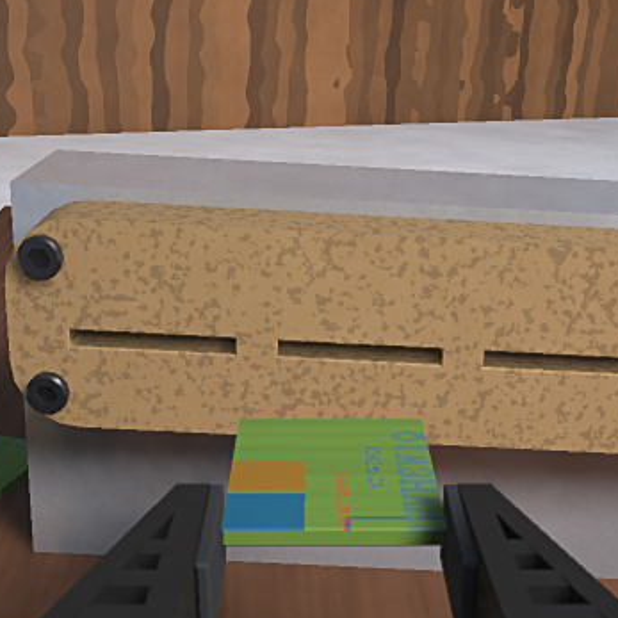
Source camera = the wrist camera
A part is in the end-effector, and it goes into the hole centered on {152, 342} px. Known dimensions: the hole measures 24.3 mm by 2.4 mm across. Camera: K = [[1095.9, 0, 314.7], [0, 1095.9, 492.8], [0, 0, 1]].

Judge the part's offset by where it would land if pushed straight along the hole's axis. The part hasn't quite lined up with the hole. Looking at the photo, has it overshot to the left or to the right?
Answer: It has overshot to the right.
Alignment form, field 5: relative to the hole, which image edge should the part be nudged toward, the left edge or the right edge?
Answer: Left edge
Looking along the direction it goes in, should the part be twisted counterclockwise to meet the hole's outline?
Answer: No.
